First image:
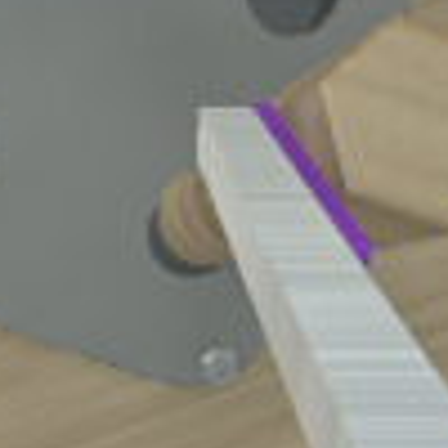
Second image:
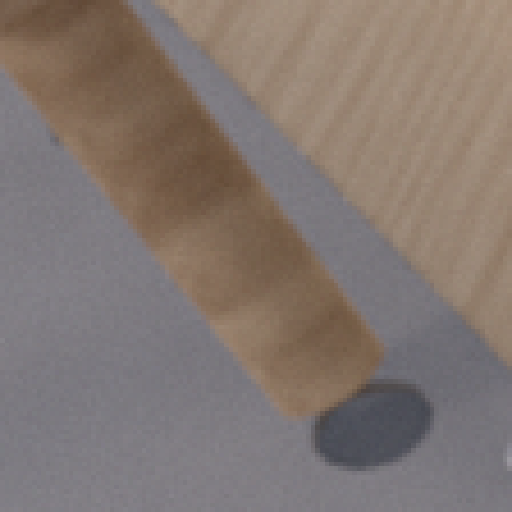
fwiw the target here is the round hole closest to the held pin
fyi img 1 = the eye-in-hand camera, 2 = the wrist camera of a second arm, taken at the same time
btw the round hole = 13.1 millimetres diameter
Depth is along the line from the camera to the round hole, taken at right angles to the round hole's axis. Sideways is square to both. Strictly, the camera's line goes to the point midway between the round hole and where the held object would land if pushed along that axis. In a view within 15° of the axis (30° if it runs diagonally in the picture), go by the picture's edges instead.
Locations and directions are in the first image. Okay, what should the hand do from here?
Swing the held pin's rear end 22 degrees down in the image, pivoting on its leading end. Shift the held pin 4 mm down in the image. Then slide it straight in.

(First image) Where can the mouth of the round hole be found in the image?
(194, 232)

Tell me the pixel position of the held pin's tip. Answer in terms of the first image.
(205, 217)

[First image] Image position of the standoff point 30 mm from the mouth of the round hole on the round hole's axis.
(255, 305)

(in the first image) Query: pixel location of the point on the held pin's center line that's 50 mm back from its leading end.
(319, 167)

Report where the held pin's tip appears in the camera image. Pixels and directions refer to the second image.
(332, 378)

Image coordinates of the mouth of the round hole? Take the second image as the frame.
(372, 424)

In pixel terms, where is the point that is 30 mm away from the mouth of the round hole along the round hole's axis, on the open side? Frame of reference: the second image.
(273, 210)

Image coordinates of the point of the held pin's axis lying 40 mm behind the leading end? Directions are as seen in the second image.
(81, 54)

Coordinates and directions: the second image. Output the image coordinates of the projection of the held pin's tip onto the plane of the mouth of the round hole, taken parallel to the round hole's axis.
(348, 412)

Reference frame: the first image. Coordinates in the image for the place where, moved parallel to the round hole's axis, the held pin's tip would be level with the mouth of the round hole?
(196, 206)
